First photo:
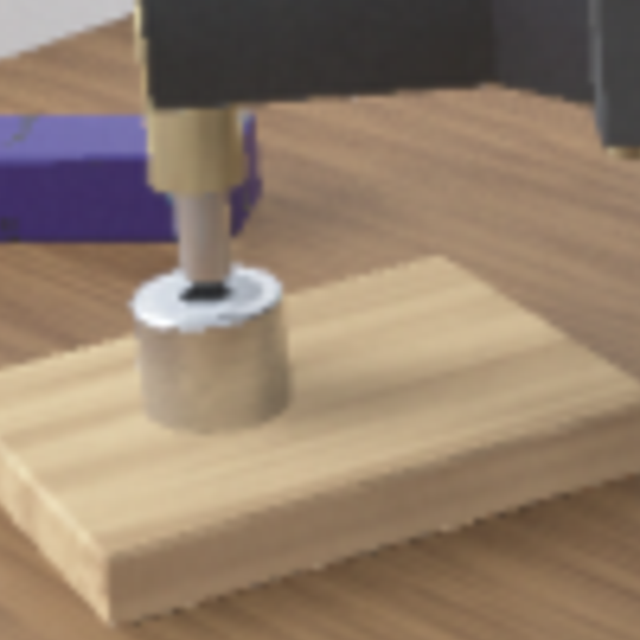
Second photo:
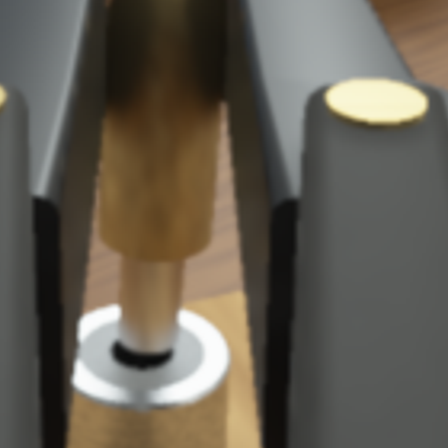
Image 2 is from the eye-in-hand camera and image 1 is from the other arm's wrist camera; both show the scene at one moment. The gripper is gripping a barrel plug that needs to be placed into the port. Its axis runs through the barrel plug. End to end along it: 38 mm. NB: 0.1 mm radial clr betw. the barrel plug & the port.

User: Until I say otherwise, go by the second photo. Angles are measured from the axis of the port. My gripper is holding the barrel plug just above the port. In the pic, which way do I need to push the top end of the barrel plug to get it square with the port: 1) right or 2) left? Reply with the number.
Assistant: 2
